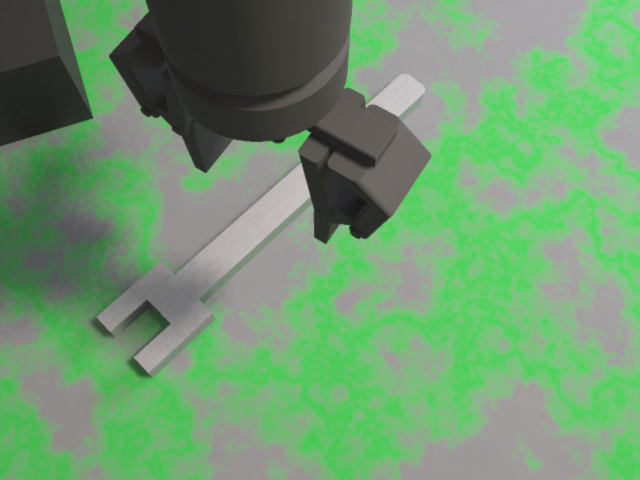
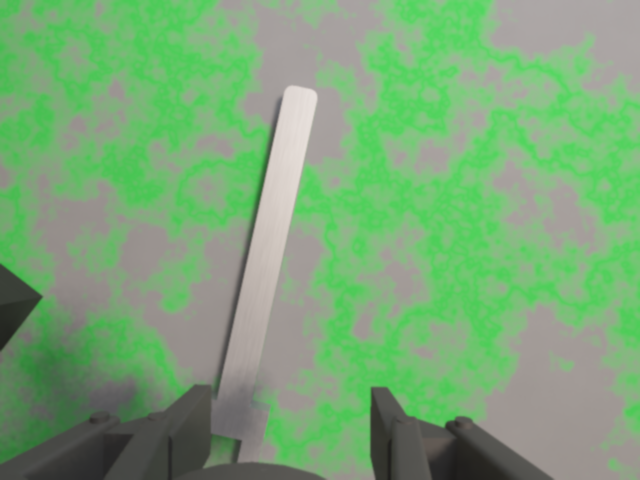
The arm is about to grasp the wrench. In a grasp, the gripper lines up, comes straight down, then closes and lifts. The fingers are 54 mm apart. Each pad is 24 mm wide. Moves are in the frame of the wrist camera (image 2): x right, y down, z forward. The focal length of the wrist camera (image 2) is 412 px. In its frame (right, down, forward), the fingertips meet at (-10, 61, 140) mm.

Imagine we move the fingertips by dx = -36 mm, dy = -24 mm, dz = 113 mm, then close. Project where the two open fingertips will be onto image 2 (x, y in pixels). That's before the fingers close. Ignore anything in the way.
(201, 300) and (289, 301)

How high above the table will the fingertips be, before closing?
8 mm

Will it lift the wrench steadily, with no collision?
Yes.

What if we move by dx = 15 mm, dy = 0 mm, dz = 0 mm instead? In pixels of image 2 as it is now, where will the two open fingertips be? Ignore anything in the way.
(254, 419) and (413, 421)

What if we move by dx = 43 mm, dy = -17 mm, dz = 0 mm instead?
(337, 369) and (496, 371)
